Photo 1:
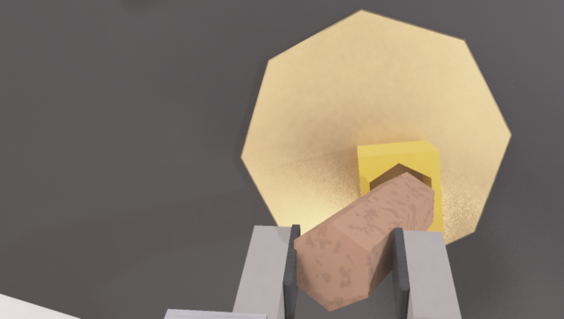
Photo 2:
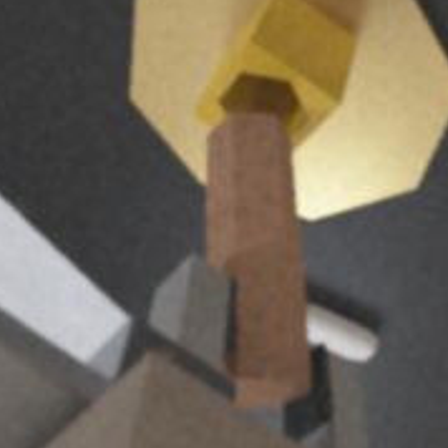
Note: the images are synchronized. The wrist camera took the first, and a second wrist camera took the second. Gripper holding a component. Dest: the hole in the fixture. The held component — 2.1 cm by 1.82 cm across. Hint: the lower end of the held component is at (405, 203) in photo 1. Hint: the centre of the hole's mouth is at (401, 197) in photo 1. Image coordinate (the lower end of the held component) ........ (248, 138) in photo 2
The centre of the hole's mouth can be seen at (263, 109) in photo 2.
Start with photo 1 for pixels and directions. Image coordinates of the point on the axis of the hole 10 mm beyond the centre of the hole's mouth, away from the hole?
(404, 204)

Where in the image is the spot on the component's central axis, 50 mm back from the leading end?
(351, 249)

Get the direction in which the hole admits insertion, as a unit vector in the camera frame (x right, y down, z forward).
[0.12, -0.15, 0.98]

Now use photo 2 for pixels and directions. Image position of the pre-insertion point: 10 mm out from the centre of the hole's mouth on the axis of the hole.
(253, 133)

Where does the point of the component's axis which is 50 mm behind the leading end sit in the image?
(257, 329)

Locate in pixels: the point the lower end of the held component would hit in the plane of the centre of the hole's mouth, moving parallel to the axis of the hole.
(260, 110)

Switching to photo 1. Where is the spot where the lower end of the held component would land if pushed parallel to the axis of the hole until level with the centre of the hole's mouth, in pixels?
(402, 195)

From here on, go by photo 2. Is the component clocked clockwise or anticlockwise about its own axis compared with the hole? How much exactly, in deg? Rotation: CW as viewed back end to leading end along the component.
clockwise, 6 degrees

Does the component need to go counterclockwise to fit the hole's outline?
Yes

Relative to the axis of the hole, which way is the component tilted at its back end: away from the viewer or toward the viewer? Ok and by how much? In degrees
away, 6 degrees

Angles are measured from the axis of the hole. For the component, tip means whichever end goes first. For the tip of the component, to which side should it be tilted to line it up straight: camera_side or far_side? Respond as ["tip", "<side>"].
["tip", "far_side"]

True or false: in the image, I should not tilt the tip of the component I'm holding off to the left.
True

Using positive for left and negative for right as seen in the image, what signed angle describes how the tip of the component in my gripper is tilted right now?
20°

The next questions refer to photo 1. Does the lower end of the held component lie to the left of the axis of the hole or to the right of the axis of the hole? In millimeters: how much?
right, 0.4 mm

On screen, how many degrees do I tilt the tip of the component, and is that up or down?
2°, down

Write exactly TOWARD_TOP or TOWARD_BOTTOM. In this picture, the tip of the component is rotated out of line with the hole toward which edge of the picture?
TOWARD_TOP
